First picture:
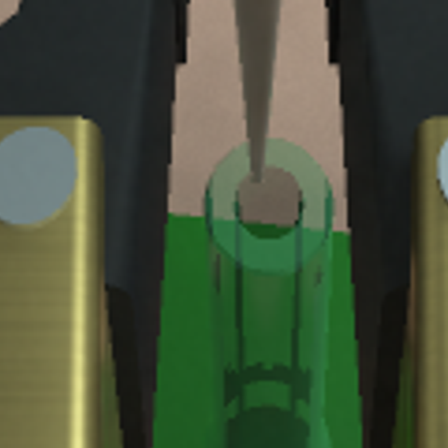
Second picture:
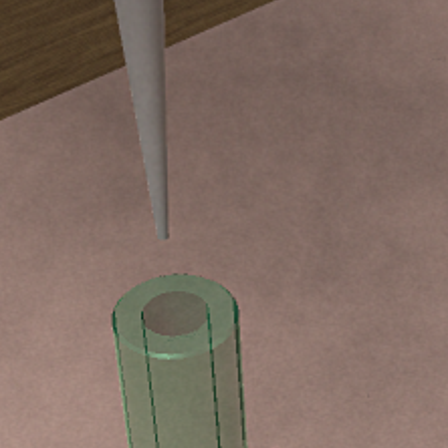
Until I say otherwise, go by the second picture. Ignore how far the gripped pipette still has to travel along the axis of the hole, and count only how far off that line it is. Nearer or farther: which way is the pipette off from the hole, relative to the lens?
Farther

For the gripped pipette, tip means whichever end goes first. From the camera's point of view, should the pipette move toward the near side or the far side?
Toward the near side.

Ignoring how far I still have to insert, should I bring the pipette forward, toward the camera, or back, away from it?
I should bring it forward.
